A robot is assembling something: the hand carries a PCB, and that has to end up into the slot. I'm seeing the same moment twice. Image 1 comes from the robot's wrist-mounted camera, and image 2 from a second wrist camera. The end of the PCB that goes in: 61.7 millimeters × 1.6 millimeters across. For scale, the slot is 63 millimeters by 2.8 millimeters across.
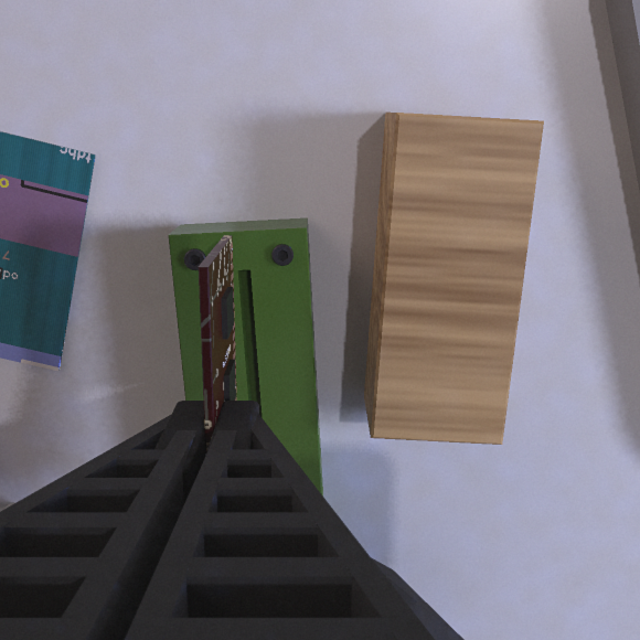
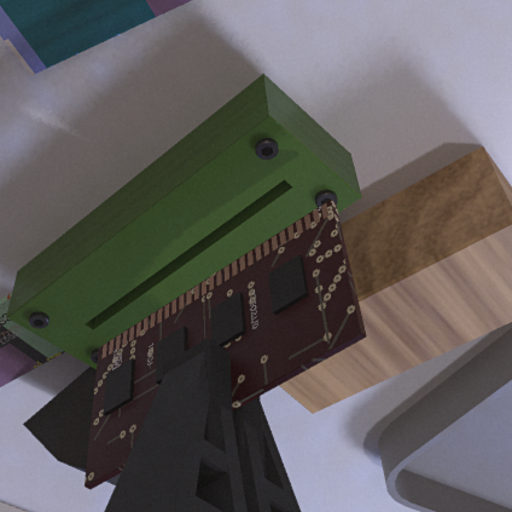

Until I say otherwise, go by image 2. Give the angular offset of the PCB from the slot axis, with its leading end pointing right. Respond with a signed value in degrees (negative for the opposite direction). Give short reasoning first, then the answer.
Leading end at [209, 279]
10 mm back along its center line: [210, 317]
If it were straight, that would be at [210, 317]
The difference has a component of 0.6 px right
At about 5.21 px/mm, that's 0.6 / 5.21 = 0.1 mm
Its tail end leans asin(0.1 / 10) = 1° that way, so its leading end points left
Final answer: -1
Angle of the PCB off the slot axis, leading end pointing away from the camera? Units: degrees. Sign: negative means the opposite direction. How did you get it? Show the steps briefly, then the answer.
If it were straight, the PCB would be seen about 46° from end-on
It's seen about 46° from end-on
Its tail end leans 46 - 46 = 0°
Final answer: 0
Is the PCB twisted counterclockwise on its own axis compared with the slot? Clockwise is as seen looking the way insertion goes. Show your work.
Across its leading end, its midline runs from [104, 346] to [328, 203]
Matched to the slot, that would run from [110, 349] to [323, 199]
So it's rolled about 3° clockwise
Final answer: no
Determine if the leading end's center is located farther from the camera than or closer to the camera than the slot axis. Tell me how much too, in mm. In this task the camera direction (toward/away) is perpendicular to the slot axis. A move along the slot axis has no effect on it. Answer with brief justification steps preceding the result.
Image 2: leading end at [209, 279], slot at [181, 260]
Image 1: leading end at [232, 384], slot at [254, 404]
Let g be the gap along the axis, d the offset away from image 2's camera, and s the offset to the right in image 2
s ≈ 5.9 mm
In image 2 it looks 3.8 mm out along the axis: 0.71 g + 0.71 d - 0.02 s = 3.8
In image 1 it looks -5.3 mm across the axis (right is positive): 0.88 d + 0.48 s = -5.3
Solving: g = 14.8 mm, d = -9.2 mm
Final answer: 9.2 mm closer
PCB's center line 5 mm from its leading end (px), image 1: [229, 393]
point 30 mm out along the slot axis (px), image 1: [241, 465]
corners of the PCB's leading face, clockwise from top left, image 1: [224, 240], [232, 240], [240, 515], [232, 515]
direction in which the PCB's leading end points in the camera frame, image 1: [0.00, -0.24, 0.97]
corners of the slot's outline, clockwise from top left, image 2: [84, 324], [284, 179], [293, 187], [93, 329]
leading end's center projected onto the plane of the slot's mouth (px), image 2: [208, 229]
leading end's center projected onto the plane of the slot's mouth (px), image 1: [240, 360]
